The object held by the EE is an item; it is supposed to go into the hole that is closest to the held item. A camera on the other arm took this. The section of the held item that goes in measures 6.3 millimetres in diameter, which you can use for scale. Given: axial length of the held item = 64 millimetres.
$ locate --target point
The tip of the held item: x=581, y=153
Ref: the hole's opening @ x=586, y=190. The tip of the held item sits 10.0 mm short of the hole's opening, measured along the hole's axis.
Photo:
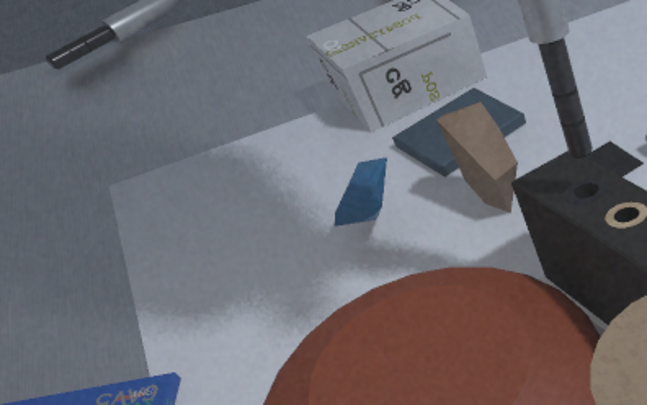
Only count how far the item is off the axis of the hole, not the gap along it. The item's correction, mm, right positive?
-1.4 mm
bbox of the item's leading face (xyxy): [573, 149, 589, 158]
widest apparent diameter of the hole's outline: 26 px
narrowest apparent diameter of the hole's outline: 14 px
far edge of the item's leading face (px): x=580, y=149
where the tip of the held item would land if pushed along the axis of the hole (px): x=590, y=187
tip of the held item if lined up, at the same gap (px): x=576, y=157
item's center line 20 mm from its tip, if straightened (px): x=561, y=77
